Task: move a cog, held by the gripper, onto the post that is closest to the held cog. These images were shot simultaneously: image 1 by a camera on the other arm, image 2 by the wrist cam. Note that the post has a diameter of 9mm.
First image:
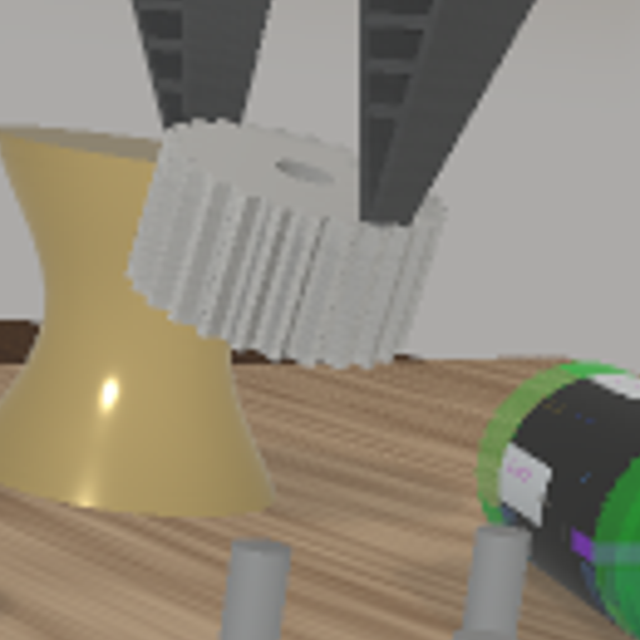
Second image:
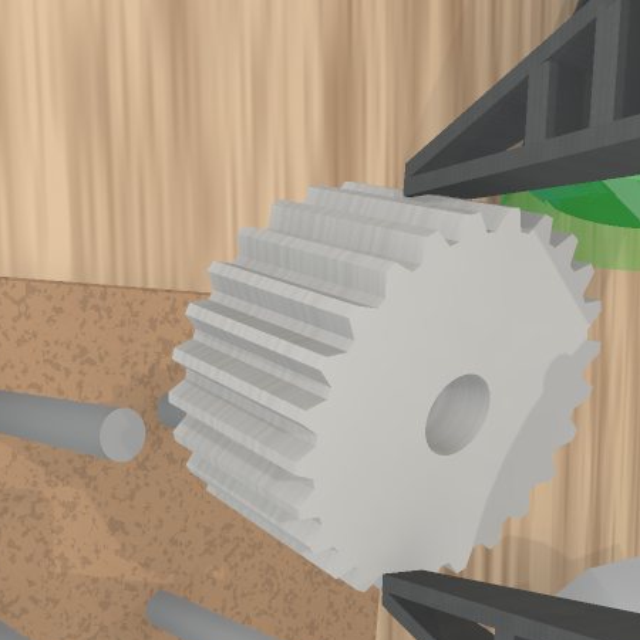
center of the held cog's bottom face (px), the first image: [265, 306]
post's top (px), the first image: [262, 545]
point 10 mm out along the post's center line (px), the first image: [271, 482]
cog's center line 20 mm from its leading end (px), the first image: [301, 188]
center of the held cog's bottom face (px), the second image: [312, 356]
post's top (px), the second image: [122, 435]
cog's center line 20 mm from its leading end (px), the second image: [437, 407]
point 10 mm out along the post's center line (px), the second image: [159, 442]
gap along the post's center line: 35 mm
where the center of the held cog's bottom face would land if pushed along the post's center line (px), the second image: [155, 350]
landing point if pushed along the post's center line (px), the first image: [236, 521]

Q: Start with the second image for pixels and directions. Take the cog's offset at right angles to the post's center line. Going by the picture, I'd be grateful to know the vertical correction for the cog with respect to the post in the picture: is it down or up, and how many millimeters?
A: Down, 14 mm

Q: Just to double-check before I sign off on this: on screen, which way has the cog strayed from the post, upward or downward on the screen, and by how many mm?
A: Upward, 14 mm

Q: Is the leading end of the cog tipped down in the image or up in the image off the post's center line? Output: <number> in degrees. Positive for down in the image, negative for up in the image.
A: -15

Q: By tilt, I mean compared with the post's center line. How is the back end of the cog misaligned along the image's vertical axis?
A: Tilted down

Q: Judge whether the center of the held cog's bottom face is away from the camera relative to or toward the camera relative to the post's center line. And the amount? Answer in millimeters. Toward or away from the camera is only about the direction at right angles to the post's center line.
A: away, 4 mm

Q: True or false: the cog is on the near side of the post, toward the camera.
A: False

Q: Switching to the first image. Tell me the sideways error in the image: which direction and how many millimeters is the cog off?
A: Left, 4 mm
